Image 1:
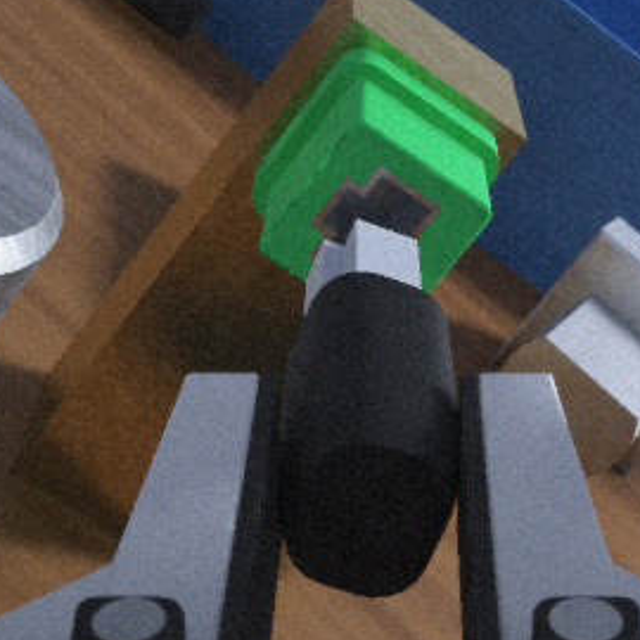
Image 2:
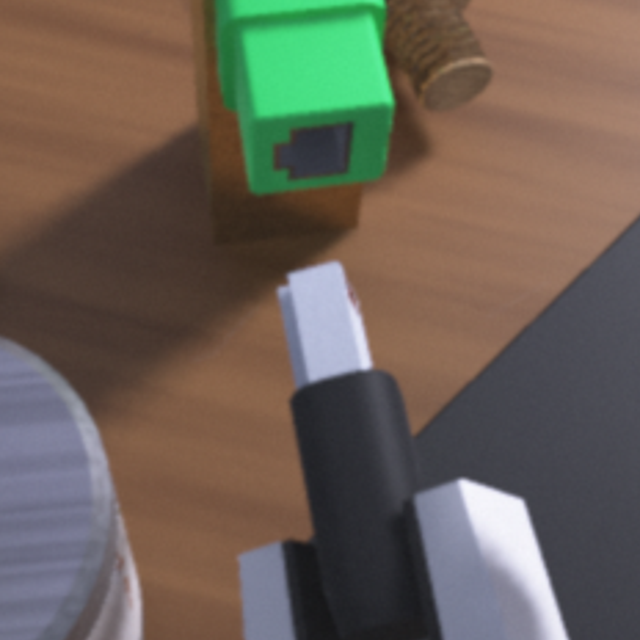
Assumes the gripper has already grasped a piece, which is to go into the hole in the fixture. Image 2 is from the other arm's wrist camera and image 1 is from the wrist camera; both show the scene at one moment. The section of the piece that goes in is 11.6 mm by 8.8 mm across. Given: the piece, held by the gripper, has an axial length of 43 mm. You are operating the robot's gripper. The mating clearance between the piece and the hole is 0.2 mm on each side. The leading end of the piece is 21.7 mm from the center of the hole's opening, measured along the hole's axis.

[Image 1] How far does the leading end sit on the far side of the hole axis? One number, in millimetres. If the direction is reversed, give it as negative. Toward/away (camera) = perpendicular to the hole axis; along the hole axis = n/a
-4.3
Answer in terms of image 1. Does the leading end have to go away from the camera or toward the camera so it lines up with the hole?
away
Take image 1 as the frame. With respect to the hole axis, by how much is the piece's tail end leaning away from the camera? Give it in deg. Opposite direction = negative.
1
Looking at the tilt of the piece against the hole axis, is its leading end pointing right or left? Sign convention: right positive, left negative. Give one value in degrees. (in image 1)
-1
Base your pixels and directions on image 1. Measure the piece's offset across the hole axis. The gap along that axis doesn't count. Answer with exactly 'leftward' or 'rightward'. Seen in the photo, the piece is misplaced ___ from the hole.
leftward
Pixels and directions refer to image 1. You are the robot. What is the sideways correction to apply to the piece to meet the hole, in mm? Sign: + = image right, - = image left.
+1.1 mm
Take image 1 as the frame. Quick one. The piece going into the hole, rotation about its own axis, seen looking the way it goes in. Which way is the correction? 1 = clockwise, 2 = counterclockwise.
1
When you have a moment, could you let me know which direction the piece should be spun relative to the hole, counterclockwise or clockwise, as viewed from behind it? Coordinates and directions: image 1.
Clockwise
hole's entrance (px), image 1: (375, 232)
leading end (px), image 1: (365, 276)
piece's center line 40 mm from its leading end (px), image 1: (369, 499)
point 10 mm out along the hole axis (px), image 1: (375, 268)
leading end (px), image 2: (322, 284)
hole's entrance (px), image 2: (320, 151)
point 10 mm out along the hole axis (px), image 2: (332, 213)
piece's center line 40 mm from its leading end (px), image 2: (390, 604)
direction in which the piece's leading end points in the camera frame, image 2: [-0.17, -0.81, 0.56]
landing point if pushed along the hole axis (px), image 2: (296, 143)
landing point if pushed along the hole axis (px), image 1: (366, 196)
